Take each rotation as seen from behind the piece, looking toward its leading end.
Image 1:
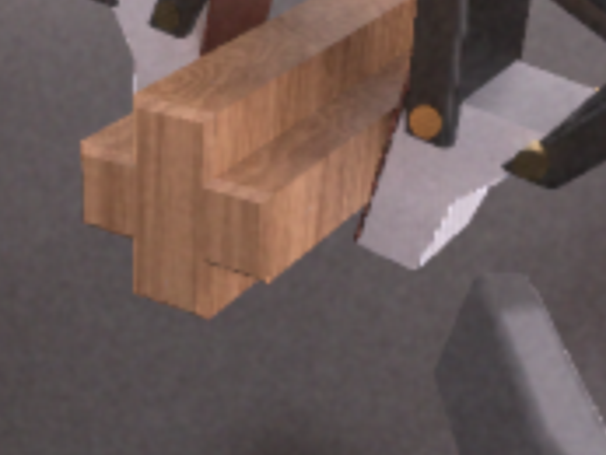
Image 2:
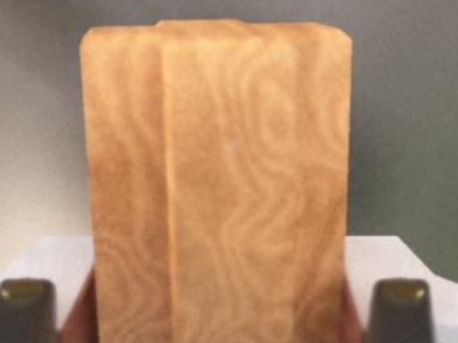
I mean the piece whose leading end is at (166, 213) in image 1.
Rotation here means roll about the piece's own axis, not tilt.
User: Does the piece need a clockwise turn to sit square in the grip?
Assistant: No
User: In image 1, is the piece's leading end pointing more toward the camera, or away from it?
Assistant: Toward
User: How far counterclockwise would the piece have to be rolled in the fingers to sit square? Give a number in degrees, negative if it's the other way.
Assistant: 10
